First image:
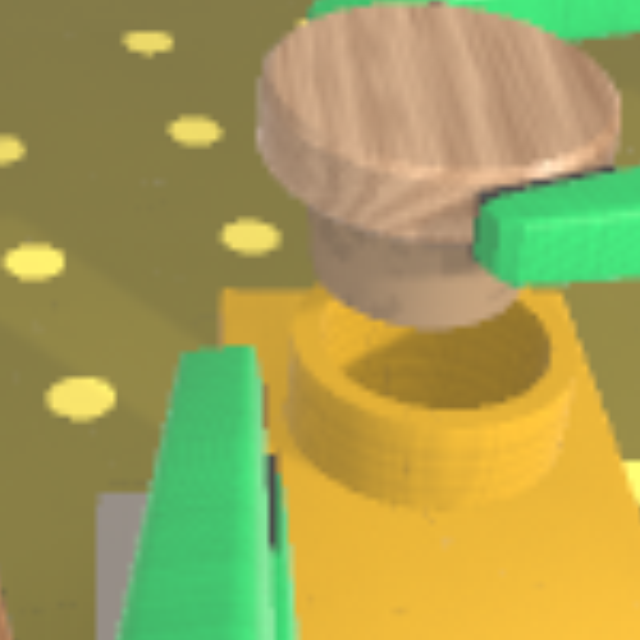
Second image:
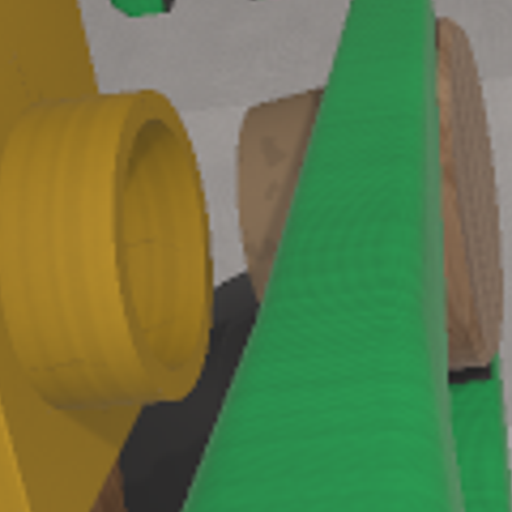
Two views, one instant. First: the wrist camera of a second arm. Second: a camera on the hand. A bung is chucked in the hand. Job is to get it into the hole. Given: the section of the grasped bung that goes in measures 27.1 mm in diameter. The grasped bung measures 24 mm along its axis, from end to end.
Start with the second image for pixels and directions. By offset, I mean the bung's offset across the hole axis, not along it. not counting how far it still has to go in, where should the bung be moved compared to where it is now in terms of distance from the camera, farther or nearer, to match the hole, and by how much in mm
nearer, 3 mm

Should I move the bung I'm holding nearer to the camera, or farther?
I should move it nearer.

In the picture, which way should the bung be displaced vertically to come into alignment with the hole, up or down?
Down
